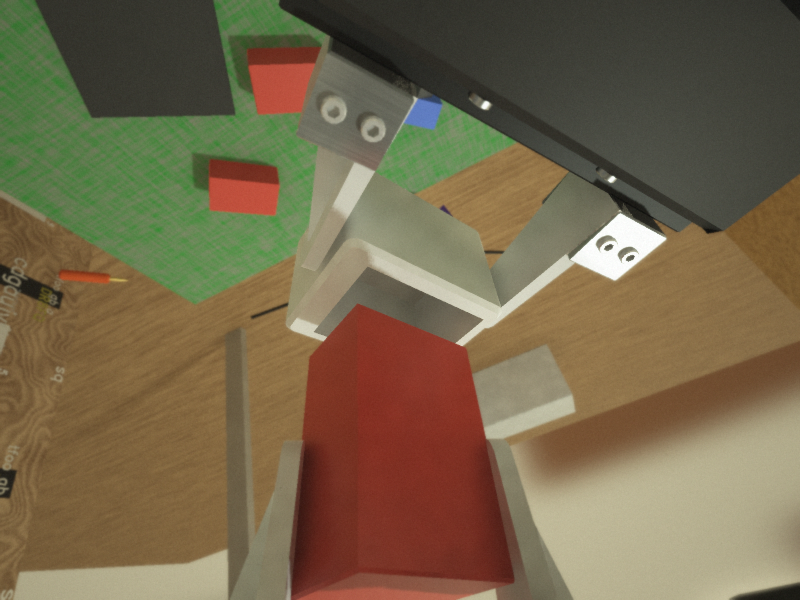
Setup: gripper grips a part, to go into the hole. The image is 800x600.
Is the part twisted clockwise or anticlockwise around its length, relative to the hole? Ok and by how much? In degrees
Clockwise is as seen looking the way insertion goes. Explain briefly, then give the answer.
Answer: Across its tip, its midline runs from (334, 330) to (435, 367)
Matched to the hole, that would run from (333, 331) to (436, 367)
So it's rolled about 1° clockwise
Answer: clockwise, 1°
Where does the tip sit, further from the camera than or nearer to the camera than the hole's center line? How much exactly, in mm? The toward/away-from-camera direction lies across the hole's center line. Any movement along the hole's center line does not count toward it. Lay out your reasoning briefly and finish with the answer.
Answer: Tip at (388, 350), hole at (398, 325)
Gap along the axis ≈ 10.1 mm
Pushed straight in, it lands at (386, 322)
Its miss has a component of 3.8 px nearer to the camera
Scale that way ≈ 2.18 px/mm
Offset = 3.8 / 2.18 = 1.7 mm
Answer: nearer, 1.7 mm
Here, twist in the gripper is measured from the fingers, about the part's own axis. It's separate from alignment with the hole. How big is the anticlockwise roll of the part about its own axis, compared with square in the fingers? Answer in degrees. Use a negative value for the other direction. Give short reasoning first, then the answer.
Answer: Across its tip, its midline runs from (334, 330) to (435, 367)
Square in the fingers, that would run from (326, 350) to (448, 351)
So it's rolled about 29° clockwise
Answer: -29
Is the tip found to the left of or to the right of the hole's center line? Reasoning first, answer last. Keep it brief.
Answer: Tip at (388, 350), hole at (398, 325)
Gap along the axis ≈ 10.1 mm
Pushed straight in, it lands at (386, 322)
Its miss has a component of 11.8 px to the left
Scale that way ≈ 3.38 px/mm
Offset = 11.8 / 3.38 = 3.5 mm
Answer: left
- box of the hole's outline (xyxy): [313, 266, 483, 370]
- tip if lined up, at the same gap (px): (401, 353)
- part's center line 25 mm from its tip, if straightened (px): (393, 435)
